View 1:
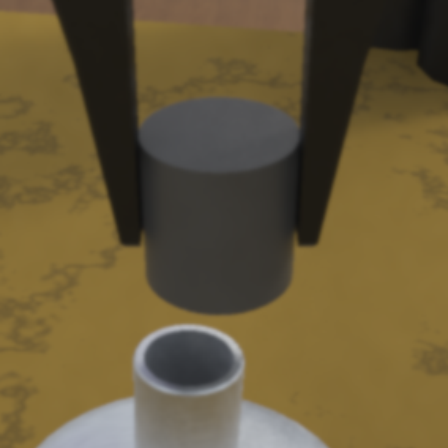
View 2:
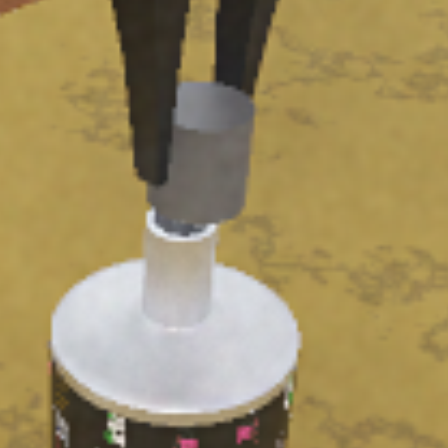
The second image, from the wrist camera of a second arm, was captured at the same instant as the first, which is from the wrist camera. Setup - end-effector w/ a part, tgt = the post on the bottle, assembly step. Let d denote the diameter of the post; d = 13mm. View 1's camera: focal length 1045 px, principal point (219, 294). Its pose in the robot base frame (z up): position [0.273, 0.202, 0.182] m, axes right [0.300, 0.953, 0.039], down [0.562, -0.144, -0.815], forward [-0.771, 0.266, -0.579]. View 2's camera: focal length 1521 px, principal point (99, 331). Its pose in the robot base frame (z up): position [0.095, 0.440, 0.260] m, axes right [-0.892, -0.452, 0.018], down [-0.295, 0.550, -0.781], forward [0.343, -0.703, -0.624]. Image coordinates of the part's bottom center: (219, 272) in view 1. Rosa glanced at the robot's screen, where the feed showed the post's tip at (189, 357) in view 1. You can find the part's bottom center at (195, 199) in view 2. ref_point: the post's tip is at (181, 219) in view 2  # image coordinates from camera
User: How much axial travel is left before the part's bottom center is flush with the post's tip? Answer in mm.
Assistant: 8.3 mm

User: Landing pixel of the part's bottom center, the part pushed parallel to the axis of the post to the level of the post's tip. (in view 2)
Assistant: (193, 239)

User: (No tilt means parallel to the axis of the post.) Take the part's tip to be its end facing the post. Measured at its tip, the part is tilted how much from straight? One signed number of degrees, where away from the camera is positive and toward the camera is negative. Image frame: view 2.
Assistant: -2°

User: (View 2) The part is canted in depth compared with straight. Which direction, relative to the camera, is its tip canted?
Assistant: Toward the camera

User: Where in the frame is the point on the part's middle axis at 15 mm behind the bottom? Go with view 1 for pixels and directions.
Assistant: (219, 159)

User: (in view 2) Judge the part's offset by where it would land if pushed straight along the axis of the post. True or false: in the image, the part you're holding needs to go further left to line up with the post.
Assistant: True

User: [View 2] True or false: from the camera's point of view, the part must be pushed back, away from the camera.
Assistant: True

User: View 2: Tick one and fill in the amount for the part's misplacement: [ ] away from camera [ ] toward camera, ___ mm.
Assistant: Toward camera, 6.0 mm

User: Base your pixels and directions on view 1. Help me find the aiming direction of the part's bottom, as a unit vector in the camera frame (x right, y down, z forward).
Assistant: [0.00, 0.81, 0.59]

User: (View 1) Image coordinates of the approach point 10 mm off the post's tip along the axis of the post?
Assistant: (191, 287)

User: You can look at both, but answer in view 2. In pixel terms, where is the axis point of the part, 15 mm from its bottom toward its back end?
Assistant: (202, 122)

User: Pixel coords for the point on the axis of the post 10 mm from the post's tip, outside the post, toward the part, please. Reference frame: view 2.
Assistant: (184, 172)

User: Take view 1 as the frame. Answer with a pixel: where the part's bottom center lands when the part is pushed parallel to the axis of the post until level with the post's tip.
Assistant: (216, 329)

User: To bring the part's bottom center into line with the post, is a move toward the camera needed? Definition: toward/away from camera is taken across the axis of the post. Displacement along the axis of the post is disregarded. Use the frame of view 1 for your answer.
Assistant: yes

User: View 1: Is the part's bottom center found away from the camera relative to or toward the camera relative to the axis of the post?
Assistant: away
